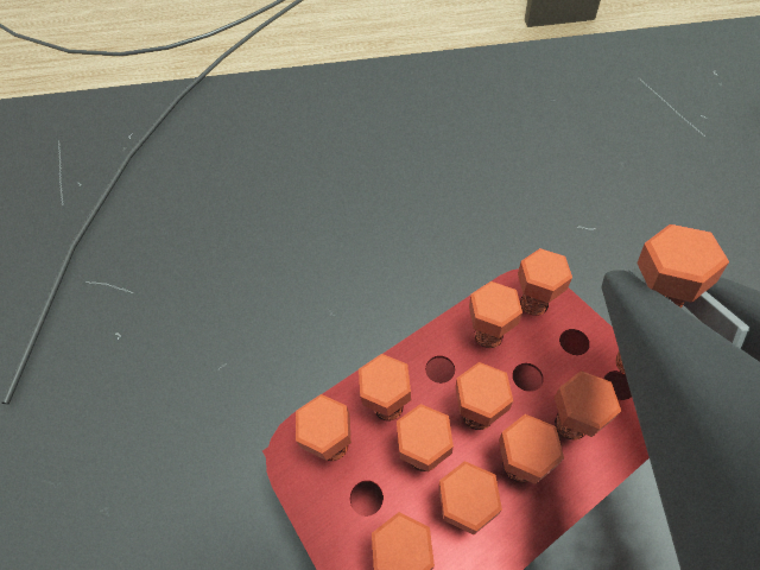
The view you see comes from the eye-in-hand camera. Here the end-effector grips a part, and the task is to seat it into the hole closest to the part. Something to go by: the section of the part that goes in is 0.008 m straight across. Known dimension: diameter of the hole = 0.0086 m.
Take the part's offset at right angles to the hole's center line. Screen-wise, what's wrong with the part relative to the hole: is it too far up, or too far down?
It's too far up on the screen.
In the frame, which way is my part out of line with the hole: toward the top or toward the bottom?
top
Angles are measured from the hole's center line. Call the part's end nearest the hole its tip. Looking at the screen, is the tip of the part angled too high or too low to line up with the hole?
Too low
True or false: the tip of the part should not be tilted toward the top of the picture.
False
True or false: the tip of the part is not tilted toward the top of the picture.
True
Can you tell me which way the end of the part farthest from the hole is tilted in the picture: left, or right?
Left
